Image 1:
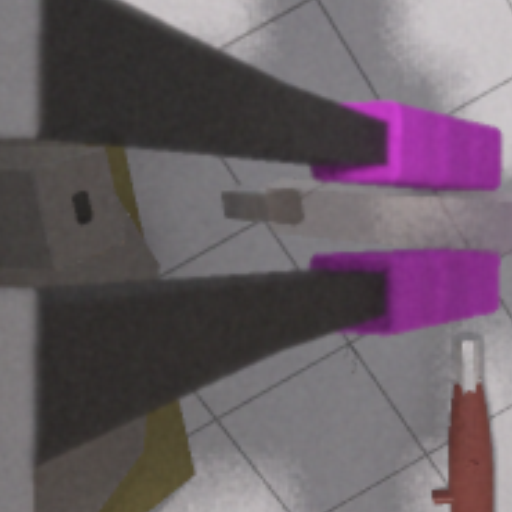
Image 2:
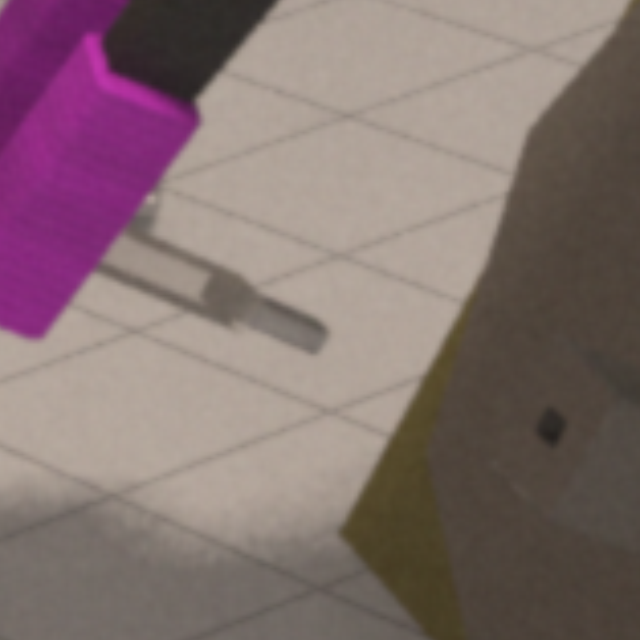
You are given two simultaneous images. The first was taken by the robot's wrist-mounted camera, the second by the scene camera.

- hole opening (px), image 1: (82,207)
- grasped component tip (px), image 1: (229,201)
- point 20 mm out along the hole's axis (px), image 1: (193,211)
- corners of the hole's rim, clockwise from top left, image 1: (70,194), (86,189), (94,220), (78,226)
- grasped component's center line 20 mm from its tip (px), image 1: (355,211)
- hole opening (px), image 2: (551,426)
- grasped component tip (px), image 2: (316,336)
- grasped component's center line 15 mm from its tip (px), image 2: (175,275)
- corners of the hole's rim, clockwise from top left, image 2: (548,402), (569,422), (553,450), (533,430)
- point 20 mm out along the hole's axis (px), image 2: (368,353)
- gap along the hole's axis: 26 mm
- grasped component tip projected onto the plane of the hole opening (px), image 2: (557,433)
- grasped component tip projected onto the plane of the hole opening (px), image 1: (80,197)
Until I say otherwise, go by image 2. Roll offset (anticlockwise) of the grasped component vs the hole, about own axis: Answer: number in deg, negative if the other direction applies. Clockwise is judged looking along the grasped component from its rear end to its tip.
1.9
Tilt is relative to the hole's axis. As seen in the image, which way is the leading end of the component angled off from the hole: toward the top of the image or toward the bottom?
bottom
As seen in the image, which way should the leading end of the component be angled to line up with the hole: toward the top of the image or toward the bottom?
top
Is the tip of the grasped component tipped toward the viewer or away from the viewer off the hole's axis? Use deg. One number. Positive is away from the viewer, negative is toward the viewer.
-1.7
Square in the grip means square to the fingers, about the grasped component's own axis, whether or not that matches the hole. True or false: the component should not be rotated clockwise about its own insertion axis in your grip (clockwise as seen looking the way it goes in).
False
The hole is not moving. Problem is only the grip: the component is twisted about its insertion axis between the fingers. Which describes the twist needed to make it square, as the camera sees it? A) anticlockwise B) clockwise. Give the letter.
B
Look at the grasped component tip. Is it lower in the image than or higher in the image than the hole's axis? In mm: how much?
0 mm
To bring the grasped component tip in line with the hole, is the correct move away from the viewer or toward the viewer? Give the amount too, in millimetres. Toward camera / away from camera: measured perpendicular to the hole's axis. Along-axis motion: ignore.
2 mm away
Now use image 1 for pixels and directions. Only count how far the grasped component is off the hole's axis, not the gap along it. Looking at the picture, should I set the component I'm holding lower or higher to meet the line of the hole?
lower
